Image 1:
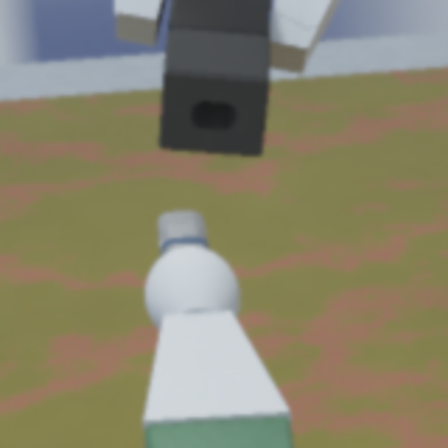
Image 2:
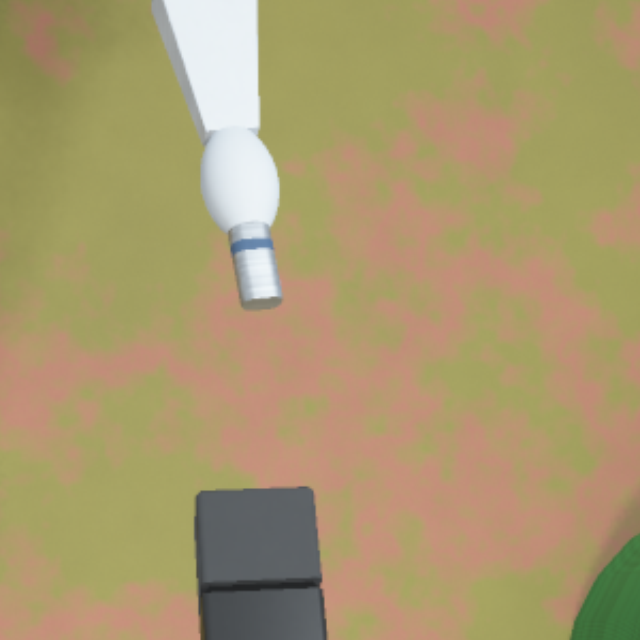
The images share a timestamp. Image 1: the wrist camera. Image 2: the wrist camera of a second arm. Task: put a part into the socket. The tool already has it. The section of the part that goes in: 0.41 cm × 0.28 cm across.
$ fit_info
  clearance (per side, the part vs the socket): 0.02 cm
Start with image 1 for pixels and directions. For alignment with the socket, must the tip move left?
no

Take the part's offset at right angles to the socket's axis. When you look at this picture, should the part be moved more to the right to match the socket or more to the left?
right

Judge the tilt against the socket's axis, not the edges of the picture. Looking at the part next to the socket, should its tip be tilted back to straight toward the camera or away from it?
Its tip should be tilted back toward the camera.

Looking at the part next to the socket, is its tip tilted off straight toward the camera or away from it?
Its tip is tilted off away from the camera.

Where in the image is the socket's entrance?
[213, 115]

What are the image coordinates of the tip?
[180, 225]

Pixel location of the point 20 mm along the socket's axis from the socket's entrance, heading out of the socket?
[207, 228]

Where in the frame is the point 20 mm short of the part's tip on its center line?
[199, 338]

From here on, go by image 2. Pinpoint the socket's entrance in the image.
[252, 508]

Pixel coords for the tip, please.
[262, 303]

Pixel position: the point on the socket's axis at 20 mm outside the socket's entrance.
[238, 320]

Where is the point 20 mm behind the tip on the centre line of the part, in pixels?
[227, 121]

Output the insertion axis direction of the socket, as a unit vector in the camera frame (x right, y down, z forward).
[0.06, 0.94, -0.35]

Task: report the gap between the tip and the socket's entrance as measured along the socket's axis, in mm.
21.2

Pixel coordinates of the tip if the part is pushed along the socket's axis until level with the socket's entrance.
[278, 502]

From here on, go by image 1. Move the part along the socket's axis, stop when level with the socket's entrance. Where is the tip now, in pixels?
[190, 105]
